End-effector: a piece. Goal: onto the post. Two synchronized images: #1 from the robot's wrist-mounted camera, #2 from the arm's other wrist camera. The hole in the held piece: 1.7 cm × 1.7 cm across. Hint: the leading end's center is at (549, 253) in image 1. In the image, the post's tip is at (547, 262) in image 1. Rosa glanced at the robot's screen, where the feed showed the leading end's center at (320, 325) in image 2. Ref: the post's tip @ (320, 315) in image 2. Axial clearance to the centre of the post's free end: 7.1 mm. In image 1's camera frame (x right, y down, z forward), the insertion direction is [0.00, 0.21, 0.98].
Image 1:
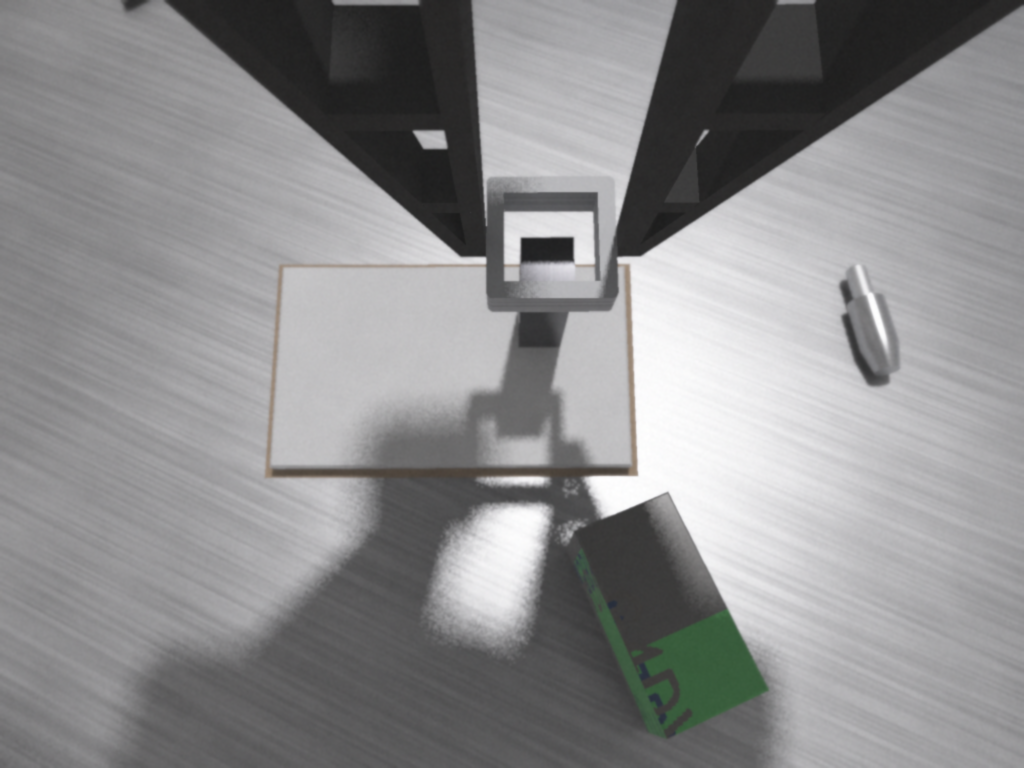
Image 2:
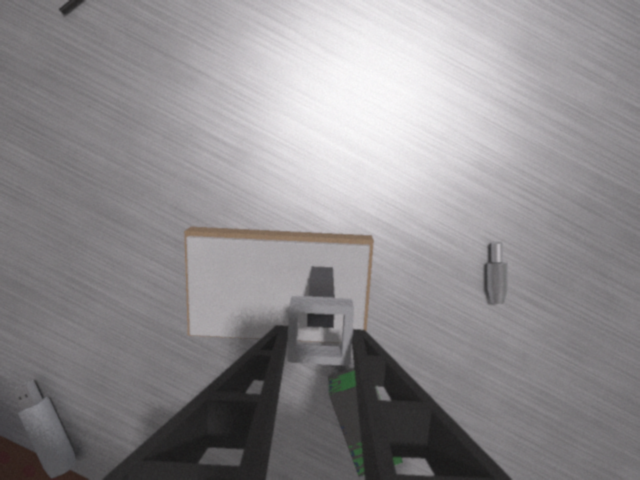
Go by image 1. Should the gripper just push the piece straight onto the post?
Yes. It's lined up and straight, so guide it straight on.
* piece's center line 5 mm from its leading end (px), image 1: (550, 242)
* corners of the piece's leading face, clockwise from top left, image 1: (487, 196), (608, 196), (612, 312), (487, 312)
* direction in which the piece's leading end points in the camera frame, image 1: [0.00, 0.22, 0.98]
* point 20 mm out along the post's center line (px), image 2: (320, 339)
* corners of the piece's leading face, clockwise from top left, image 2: (290, 295), (352, 298), (349, 354), (289, 351)
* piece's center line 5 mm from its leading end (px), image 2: (320, 331)
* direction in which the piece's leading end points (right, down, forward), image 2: [0.02, -0.24, 0.97]
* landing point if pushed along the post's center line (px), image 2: (320, 317)
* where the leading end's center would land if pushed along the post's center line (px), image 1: (547, 267)
